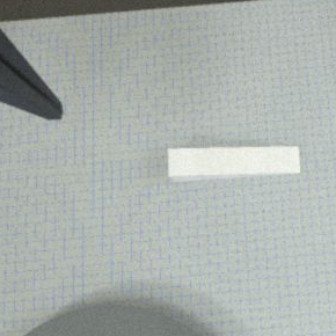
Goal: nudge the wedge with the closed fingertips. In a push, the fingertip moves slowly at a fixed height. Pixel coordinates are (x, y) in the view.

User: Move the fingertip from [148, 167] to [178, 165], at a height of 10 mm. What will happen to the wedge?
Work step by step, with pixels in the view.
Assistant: In the view, it goes mostly right.
The center of mass is at [220, 163].
The push's line passes through the center of mass.
Pushing right, through the center of mass, slides it with almost no turn.
Answer: It slides along with almost no turn.
